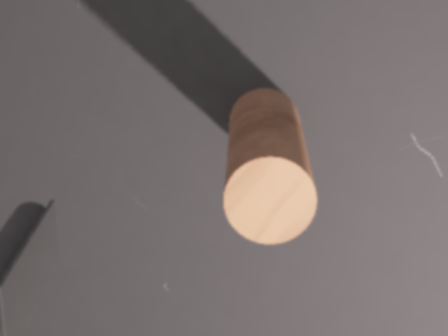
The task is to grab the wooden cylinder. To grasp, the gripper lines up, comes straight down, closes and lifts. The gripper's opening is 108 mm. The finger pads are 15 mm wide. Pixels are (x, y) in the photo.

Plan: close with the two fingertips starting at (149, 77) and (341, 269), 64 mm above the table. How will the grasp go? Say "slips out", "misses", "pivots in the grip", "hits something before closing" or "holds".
holds
